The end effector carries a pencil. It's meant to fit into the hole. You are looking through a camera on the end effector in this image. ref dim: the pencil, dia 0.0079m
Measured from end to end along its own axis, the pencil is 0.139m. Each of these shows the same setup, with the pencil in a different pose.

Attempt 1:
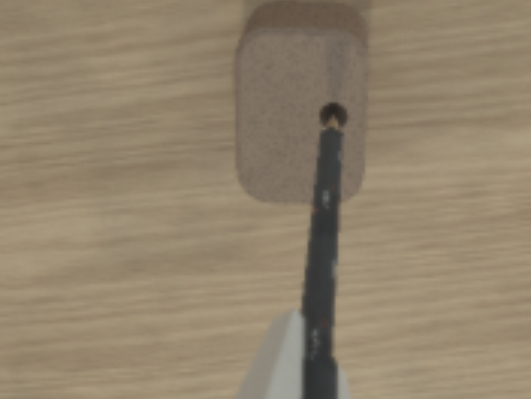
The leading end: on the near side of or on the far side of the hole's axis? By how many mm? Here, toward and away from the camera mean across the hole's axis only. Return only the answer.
0 mm
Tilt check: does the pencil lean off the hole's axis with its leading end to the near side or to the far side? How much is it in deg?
0°
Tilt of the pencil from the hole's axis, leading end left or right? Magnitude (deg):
0°
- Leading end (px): (333, 116)

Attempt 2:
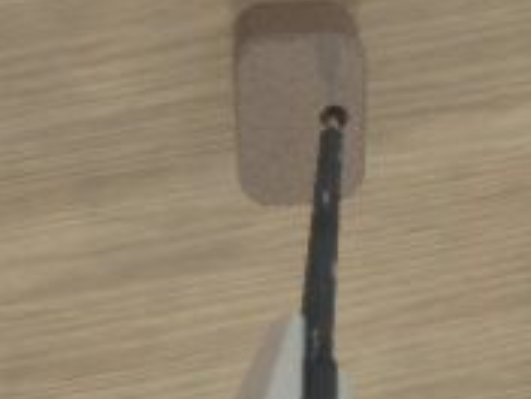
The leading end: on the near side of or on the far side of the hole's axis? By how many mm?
Near side, 1 mm
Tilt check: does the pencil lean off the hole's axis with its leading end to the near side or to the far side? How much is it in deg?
Far side, 5°
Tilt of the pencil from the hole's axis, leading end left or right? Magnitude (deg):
Right, 6°
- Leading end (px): (333, 116)

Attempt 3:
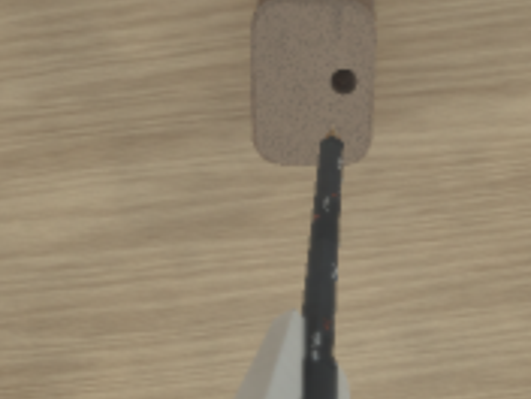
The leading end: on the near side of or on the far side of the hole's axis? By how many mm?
Far side, 8 mm
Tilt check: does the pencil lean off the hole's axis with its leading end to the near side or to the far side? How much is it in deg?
Far side, 1°
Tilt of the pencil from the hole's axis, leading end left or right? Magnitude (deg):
Right, 1°
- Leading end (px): (333, 126)

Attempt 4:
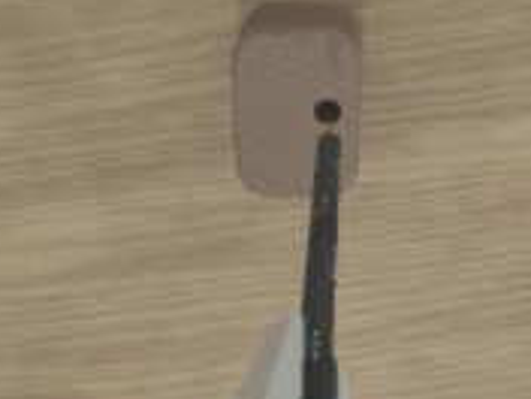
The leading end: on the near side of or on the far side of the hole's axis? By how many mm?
Near side, 1 mm
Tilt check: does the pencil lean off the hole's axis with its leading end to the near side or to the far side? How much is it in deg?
Far side, 1°
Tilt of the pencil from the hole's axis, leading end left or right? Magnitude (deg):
0°
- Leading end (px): (330, 122)

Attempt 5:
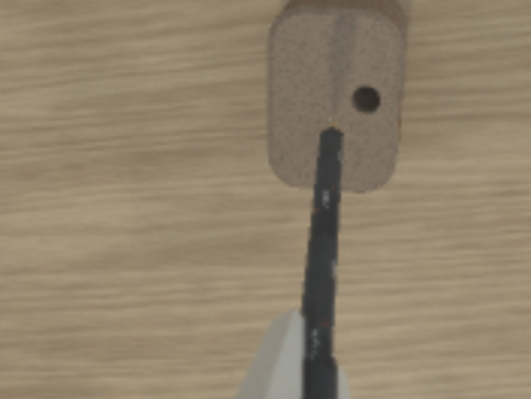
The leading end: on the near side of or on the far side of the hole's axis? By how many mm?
Far side, 8 mm
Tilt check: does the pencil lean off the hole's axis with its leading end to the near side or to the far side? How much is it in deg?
Near side, 2°
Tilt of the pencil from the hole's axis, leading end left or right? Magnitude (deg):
Left, 5°
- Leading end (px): (333, 116)

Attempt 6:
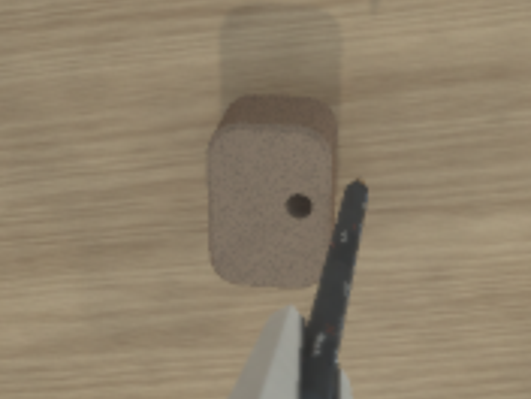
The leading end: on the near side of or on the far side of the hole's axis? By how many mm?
Near side, 18 mm
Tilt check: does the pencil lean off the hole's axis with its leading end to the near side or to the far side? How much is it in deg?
Far side, 6°
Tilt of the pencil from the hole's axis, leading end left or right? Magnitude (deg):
Right, 3°
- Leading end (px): (360, 176)

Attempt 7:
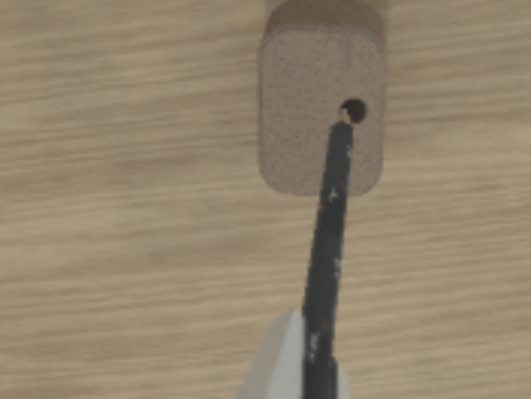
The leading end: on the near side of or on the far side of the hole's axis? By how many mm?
Near side, 4 mm
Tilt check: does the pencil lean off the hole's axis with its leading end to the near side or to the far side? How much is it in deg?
Near side, 1°
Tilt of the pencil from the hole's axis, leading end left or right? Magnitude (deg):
Right, 2°
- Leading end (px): (344, 110)

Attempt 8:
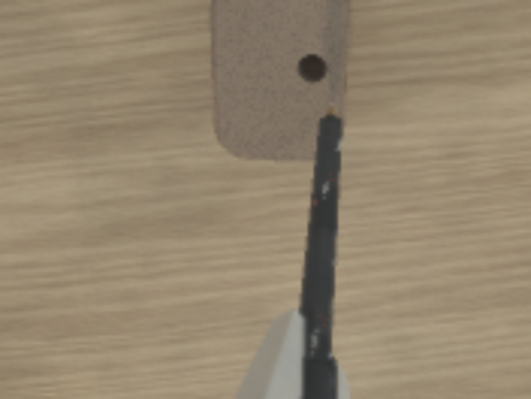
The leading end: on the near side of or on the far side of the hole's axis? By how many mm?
Far side, 10 mm
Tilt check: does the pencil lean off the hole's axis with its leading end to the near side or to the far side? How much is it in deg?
Near side, 2°
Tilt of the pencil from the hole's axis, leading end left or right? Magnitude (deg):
0°
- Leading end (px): (332, 102)
